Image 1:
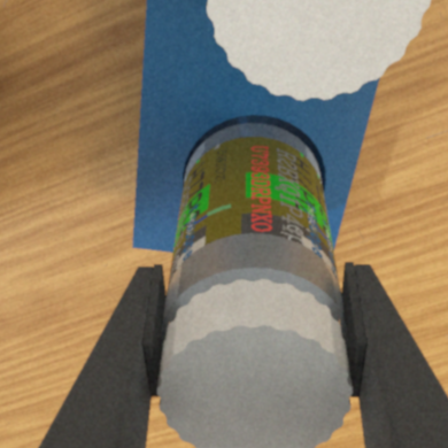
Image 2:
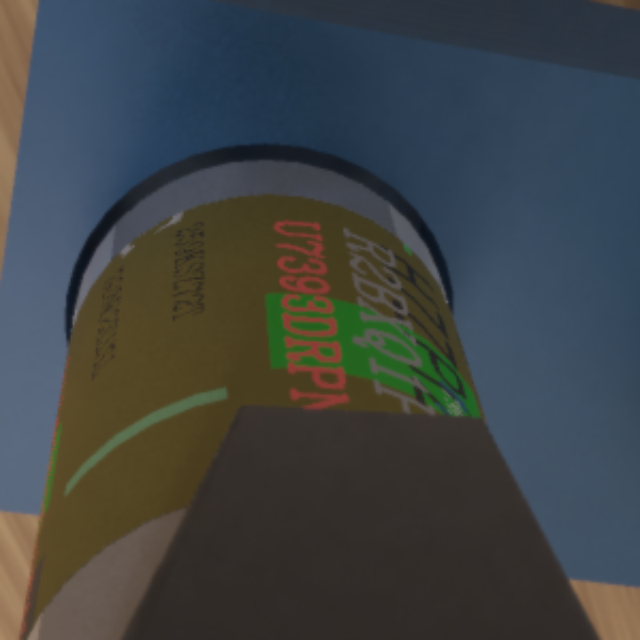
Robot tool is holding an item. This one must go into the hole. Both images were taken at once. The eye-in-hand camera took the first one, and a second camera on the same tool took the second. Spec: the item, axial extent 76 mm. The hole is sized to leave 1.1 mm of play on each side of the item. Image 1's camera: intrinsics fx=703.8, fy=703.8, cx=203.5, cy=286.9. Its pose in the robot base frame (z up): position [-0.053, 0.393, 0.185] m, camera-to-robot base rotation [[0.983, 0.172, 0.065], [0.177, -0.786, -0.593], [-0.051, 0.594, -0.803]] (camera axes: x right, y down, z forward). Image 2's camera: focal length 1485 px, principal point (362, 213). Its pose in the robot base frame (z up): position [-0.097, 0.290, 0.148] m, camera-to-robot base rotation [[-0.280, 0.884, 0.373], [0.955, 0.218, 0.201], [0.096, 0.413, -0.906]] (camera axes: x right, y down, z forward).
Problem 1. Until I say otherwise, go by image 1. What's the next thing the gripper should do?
It's lined up and straight, so guide it straight in.
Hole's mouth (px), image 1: (253, 182)
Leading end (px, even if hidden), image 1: (252, 183)
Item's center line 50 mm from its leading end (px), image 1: (253, 305)
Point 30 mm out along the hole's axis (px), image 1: (254, 248)
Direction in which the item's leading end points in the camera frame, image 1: [0.05, -0.59, 0.80]
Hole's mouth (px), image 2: (261, 324)
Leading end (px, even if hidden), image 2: (261, 321)
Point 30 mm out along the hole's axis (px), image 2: (275, 517)
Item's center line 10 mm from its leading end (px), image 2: (265, 376)
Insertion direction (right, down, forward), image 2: [-0.10, -0.41, 0.91]
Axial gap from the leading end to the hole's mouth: 0 mm
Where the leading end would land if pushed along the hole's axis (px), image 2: (261, 320)
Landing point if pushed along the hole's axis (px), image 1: (252, 182)
